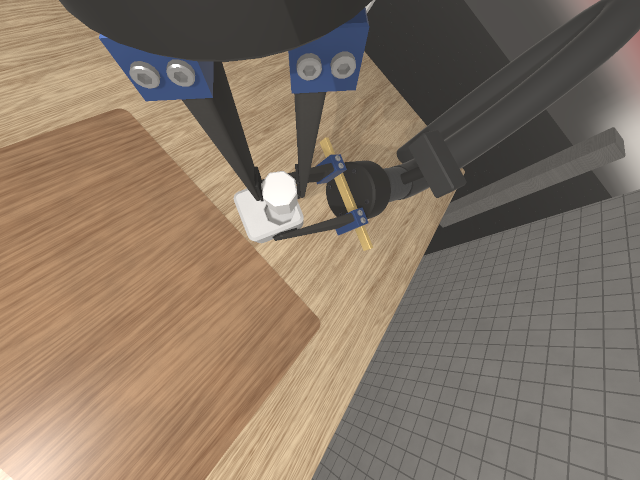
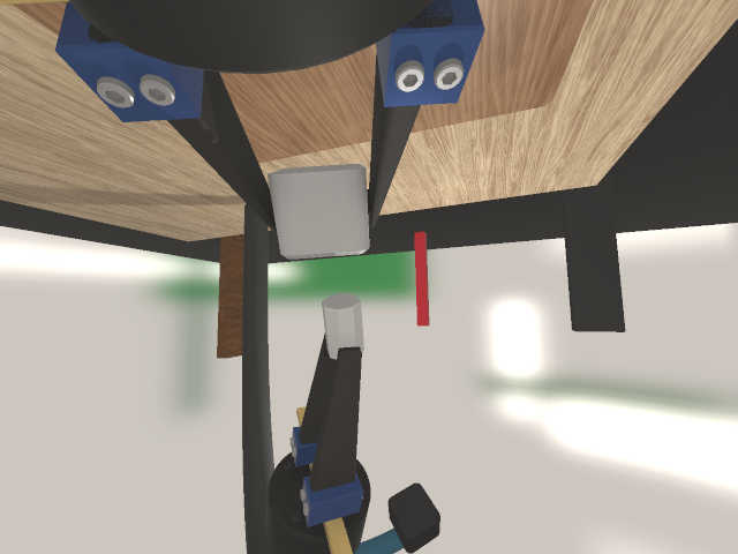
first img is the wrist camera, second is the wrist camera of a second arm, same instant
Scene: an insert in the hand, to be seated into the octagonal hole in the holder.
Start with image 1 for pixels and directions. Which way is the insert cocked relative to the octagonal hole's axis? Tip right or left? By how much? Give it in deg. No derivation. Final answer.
1° left
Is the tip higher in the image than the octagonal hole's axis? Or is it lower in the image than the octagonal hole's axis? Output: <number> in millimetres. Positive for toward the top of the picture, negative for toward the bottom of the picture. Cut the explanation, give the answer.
1.8
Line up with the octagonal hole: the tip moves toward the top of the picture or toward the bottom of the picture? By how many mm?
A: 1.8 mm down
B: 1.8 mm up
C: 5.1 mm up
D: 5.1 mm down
A
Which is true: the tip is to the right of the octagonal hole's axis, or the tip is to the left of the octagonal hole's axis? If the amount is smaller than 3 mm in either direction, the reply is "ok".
right
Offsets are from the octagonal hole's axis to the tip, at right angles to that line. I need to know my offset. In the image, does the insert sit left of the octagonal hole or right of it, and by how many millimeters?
Right of it, 4.1 mm
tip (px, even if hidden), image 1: (282, 200)
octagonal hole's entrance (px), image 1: (279, 209)
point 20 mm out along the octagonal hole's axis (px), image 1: (277, 204)
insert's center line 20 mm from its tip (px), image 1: (280, 192)
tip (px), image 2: (341, 300)
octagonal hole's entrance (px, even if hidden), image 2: (336, 247)
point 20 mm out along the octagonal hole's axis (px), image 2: (340, 285)
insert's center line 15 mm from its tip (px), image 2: (343, 326)
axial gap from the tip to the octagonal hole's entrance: 26.7 mm
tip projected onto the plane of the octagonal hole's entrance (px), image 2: (336, 250)
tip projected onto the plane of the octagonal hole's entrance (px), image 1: (285, 207)
